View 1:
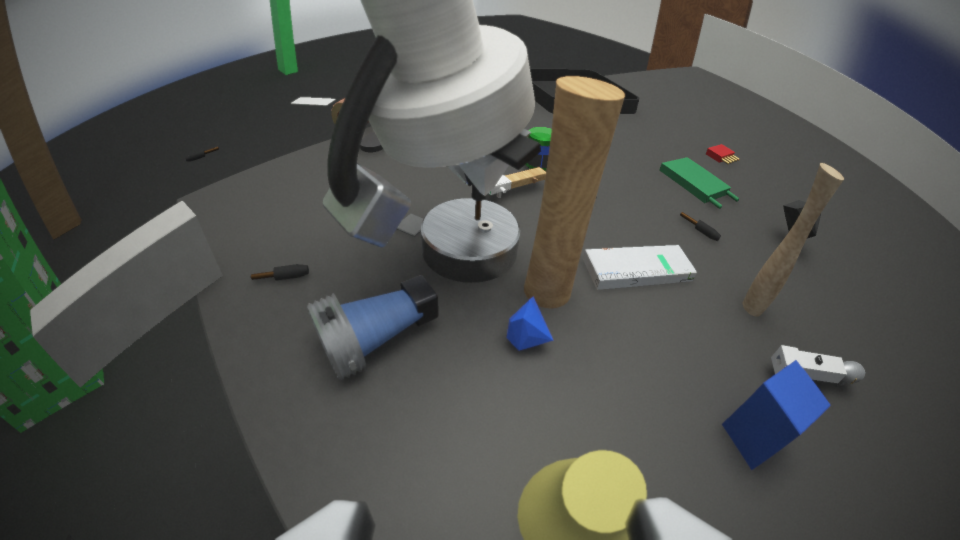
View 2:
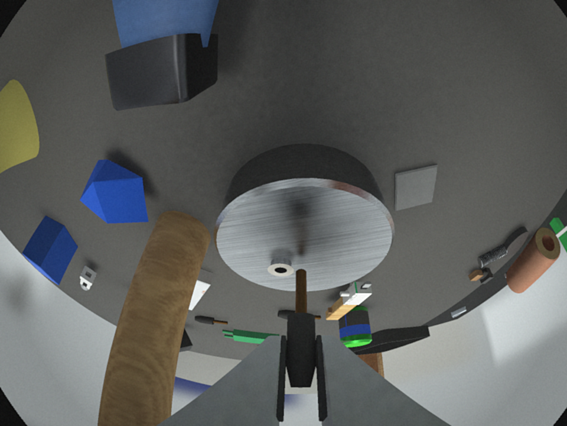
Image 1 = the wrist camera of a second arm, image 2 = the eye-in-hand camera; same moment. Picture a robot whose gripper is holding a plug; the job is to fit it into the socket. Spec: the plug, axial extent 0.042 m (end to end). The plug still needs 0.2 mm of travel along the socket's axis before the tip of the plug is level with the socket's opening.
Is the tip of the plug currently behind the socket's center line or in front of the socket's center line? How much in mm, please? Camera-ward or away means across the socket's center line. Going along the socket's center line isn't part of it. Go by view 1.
5.3 mm behind
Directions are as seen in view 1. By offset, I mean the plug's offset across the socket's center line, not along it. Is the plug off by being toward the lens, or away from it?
Away from the lens, 5.3 mm.
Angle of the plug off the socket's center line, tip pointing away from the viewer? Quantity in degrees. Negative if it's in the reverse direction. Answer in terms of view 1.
1
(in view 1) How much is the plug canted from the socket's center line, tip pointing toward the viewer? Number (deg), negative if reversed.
-1
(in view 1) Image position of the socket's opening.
[485, 224]
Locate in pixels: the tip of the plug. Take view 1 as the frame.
[477, 219]
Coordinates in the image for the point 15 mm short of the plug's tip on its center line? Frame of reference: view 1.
[478, 200]
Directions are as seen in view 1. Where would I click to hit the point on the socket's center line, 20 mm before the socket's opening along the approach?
[487, 199]
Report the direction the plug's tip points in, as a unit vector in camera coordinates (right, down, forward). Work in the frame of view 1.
[-0.04, 0.71, 0.70]
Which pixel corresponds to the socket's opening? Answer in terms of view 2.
[280, 270]
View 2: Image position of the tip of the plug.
[301, 270]
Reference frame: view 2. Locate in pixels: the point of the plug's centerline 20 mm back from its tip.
[301, 322]
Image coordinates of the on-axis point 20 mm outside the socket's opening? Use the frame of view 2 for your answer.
[278, 322]
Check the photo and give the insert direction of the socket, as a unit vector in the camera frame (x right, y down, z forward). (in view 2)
[0.02, -0.71, 0.70]
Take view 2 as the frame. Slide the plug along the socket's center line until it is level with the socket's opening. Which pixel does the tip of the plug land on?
[301, 270]
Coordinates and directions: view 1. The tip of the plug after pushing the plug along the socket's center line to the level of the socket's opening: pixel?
[477, 219]
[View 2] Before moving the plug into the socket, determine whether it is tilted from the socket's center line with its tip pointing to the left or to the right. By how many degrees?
0°
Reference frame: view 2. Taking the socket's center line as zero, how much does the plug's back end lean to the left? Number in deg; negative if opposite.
0
